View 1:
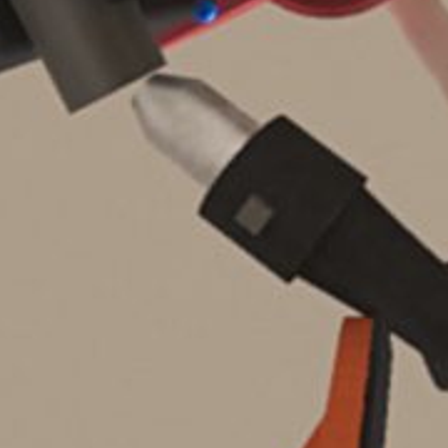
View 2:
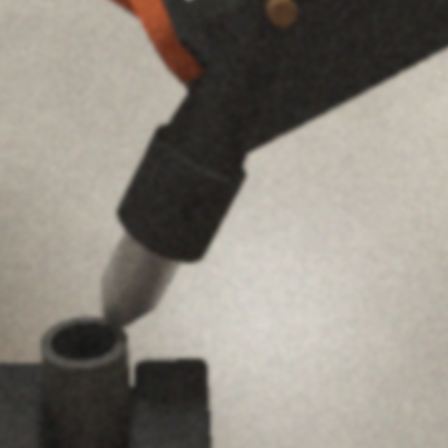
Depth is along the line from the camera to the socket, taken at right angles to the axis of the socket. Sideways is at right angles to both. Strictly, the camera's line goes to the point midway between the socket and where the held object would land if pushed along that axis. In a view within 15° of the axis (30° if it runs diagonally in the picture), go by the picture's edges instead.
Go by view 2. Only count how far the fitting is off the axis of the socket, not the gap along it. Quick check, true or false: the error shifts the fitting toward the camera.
False
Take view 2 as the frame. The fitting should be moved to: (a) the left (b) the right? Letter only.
a
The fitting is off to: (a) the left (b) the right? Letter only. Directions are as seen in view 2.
b
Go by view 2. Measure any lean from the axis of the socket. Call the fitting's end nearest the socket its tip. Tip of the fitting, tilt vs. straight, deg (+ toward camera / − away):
5°
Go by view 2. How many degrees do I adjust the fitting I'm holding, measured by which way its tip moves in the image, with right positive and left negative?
29°
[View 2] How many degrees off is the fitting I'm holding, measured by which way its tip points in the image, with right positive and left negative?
-29°
